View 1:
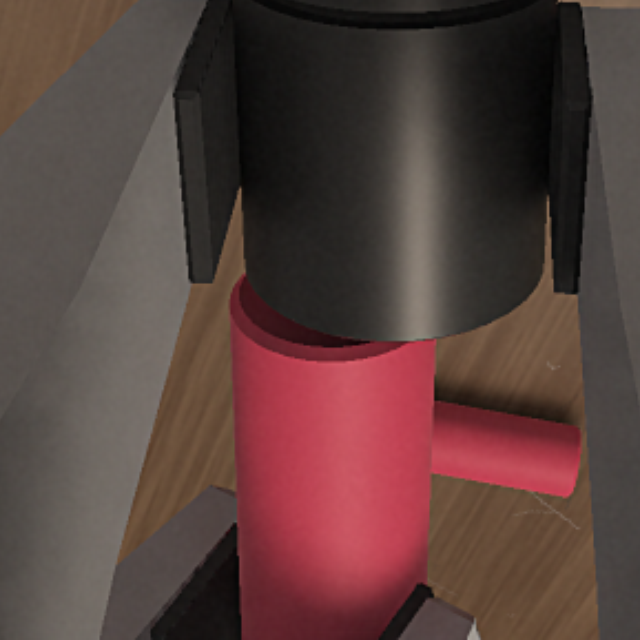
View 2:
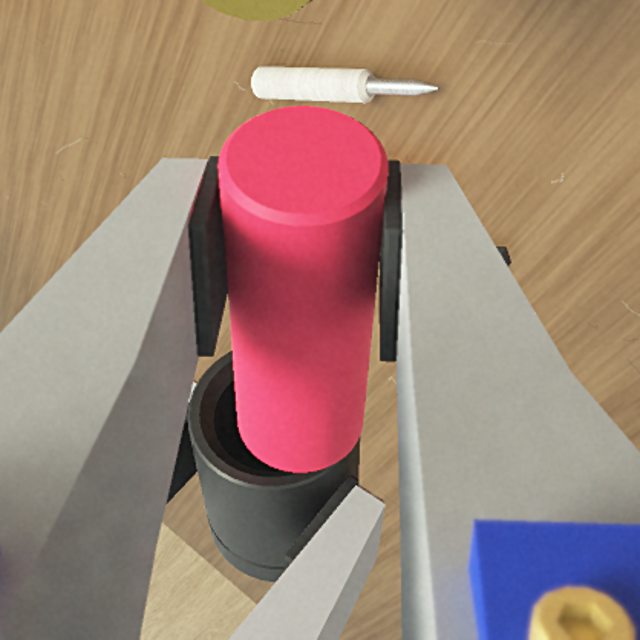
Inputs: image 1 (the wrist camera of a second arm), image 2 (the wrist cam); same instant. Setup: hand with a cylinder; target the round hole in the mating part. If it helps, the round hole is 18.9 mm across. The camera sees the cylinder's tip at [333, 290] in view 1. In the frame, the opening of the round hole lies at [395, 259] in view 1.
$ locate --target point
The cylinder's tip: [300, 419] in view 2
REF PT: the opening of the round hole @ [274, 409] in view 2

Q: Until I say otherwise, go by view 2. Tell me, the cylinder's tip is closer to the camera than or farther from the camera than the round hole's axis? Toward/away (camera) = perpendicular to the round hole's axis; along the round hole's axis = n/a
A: Closer
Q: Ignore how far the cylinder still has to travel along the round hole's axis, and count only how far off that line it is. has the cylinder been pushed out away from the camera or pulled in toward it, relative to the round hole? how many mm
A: pulled in toward the camera, 3.9 mm
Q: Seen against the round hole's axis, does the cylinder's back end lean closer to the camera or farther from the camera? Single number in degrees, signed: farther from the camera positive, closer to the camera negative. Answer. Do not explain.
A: 1
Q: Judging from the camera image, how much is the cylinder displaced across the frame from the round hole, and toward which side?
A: 3.9 mm toward the right
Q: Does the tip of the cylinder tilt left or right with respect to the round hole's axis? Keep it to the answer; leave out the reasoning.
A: Left
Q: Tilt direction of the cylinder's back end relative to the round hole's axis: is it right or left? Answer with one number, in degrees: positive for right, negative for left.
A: 2
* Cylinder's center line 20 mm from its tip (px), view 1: [333, 465]
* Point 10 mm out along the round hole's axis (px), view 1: [394, 353]
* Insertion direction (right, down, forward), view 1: [0.02, -0.91, -0.42]
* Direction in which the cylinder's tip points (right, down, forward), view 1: [0.03, -0.90, -0.44]
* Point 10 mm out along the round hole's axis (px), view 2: [271, 373]
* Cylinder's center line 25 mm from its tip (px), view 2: [301, 317]
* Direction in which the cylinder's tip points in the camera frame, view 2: [-0.03, 0.65, 0.76]
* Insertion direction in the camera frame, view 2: [0.00, 0.64, 0.77]
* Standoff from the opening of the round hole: 3.1 mm
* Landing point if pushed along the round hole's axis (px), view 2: [301, 429]
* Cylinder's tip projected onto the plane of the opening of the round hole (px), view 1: [333, 260]
